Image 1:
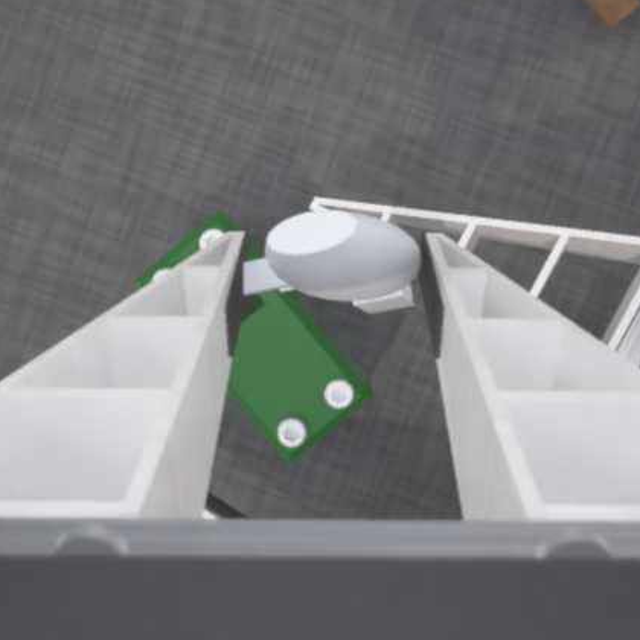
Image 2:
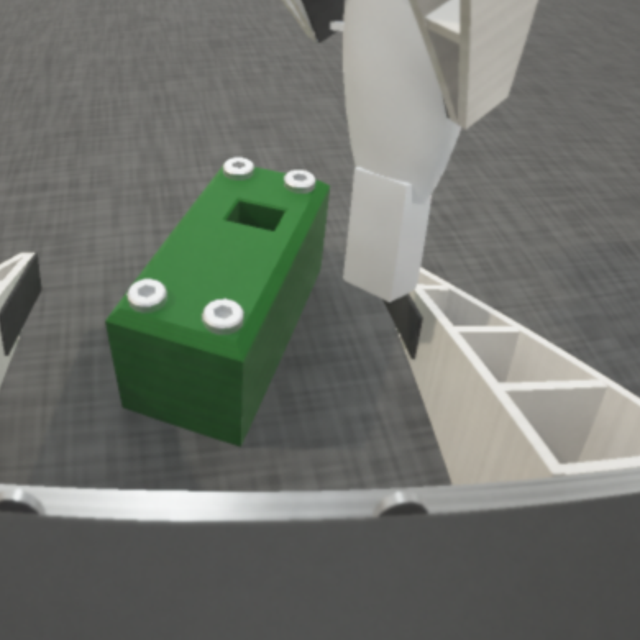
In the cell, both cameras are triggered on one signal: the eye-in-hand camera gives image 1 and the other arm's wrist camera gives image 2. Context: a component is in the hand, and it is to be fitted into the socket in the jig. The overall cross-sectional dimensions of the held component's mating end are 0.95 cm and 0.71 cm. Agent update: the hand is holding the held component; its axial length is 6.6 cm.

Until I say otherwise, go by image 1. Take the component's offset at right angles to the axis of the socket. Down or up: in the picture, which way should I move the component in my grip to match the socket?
down
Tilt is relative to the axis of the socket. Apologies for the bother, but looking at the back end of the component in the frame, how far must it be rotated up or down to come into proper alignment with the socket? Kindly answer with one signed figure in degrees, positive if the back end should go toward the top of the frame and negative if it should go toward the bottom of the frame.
-9°
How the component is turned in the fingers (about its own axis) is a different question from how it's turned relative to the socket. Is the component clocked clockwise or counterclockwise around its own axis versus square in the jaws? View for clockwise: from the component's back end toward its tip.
Counterclockwise
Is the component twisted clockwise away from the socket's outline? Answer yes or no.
Yes
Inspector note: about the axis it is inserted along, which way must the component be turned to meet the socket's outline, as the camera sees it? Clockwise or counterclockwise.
counterclockwise
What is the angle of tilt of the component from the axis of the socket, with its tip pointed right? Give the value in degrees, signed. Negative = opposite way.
13
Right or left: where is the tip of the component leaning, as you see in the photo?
right
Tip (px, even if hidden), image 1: [389, 293]
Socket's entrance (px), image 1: [236, 304]
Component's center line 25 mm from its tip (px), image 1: [368, 276]
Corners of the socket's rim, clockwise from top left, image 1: [207, 305], [242, 276], [264, 303], [229, 331]
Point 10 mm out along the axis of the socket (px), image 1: [229, 306]
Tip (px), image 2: [379, 285]
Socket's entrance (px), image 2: [255, 214]
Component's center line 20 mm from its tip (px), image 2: [395, 163]
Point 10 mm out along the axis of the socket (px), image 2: [257, 170]
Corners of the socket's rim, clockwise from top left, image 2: [238, 198], [286, 209], [274, 230], [225, 219]
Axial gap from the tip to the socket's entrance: 6.3 mm
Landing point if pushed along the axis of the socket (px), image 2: [373, 313]
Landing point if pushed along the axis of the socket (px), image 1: [387, 292]
